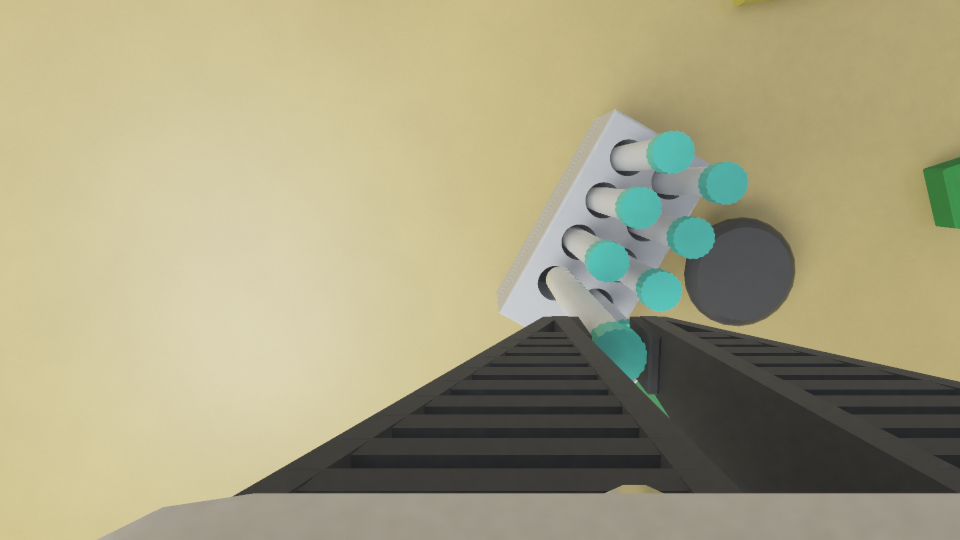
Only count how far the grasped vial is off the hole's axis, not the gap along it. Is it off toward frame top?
Yes
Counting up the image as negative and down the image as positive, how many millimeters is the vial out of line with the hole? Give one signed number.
-2.7 mm
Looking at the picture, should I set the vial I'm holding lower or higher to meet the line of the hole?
lower
